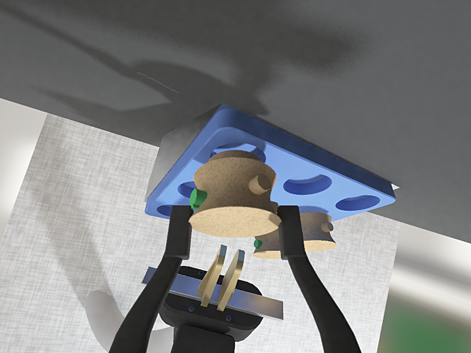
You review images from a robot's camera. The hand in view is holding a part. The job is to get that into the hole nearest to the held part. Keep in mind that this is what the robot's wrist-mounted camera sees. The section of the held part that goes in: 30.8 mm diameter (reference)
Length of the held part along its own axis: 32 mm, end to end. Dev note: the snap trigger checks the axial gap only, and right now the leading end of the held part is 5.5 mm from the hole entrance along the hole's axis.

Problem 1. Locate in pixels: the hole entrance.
(237, 159)
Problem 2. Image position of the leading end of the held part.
(235, 166)
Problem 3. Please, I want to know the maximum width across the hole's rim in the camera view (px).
56 px
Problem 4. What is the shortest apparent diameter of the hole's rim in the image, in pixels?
31 px
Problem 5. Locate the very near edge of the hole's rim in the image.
(238, 142)
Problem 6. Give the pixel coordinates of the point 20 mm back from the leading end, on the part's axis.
(235, 200)
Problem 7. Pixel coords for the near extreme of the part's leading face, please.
(235, 149)
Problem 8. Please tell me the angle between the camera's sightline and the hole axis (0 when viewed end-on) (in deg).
57°
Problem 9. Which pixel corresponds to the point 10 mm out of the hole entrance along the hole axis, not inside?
(237, 175)
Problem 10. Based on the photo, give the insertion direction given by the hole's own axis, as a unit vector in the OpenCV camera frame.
[0.02, -0.87, 0.49]
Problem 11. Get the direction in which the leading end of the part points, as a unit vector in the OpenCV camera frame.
[0.00, -0.86, 0.51]
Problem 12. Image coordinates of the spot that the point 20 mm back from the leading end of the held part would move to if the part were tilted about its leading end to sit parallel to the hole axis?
(234, 200)
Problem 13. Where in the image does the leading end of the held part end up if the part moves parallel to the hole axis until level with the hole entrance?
(235, 157)
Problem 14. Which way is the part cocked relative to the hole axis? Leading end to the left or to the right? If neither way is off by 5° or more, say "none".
none
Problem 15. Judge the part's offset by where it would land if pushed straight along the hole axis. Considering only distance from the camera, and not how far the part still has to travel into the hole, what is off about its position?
It is too close to the camera
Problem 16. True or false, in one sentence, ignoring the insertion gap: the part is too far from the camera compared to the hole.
False, it is not too far from the camera.
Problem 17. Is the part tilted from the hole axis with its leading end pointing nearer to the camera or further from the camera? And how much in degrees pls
Further, 1°
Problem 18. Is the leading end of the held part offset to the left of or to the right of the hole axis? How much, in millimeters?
Left, 1.4 mm
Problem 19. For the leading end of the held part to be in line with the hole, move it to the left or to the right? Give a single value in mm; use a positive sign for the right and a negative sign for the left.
1.4
